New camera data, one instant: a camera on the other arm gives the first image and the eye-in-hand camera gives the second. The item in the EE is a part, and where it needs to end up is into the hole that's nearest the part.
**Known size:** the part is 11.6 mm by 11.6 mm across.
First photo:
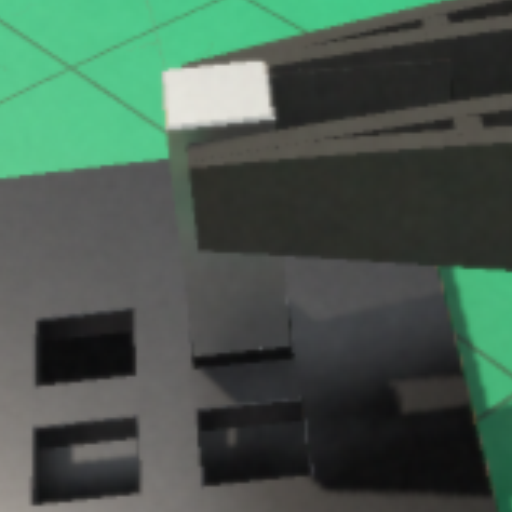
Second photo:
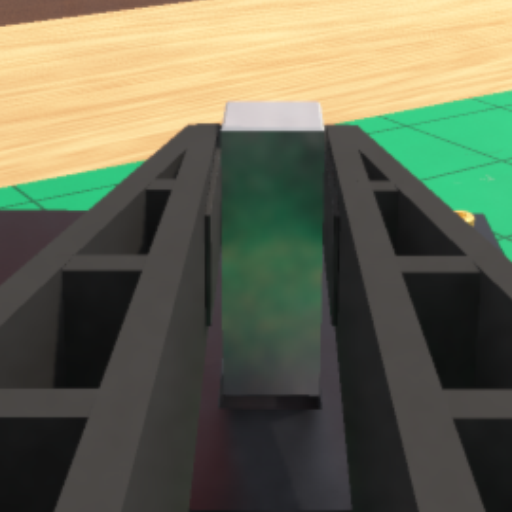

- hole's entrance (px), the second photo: (270, 382)
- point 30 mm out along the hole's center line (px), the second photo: (272, 154)
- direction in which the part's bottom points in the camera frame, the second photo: [-0.01, 0.97, 0.25]
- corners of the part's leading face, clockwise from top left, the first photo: (189, 295), (281, 286), (290, 348), (194, 358)
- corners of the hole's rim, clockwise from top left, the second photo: (223, 358), (317, 358), (320, 408), (219, 408)
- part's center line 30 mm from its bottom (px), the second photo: (272, 144)
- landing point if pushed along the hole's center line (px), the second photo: (271, 381)
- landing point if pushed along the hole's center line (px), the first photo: (239, 328)
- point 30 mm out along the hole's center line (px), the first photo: (221, 129)
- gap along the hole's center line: 1 mm
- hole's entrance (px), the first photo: (240, 329)
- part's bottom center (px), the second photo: (271, 373)
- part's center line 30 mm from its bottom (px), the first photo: (219, 120)
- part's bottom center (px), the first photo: (238, 321)
